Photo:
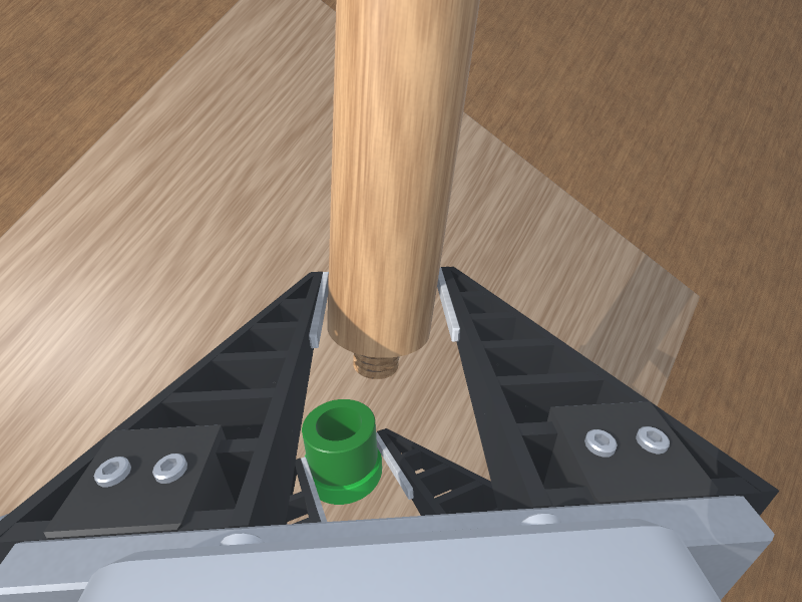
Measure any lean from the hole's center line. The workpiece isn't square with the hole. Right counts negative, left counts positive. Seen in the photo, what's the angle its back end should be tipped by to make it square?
7°
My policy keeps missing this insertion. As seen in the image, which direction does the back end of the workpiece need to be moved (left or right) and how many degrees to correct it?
Left, 7 degrees
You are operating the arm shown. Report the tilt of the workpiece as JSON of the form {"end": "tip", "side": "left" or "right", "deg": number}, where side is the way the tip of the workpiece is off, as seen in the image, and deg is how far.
{"end": "tip", "side": "left", "deg": 7}
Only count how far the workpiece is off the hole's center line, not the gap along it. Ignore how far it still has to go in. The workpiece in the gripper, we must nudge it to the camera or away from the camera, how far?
To the camera, 2.8 mm.
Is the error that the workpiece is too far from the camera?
Yes
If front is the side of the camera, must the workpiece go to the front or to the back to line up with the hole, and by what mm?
To the front, 2.8 mm.
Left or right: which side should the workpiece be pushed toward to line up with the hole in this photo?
left
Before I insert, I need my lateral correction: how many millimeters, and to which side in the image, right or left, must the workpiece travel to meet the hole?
14.5 mm, left
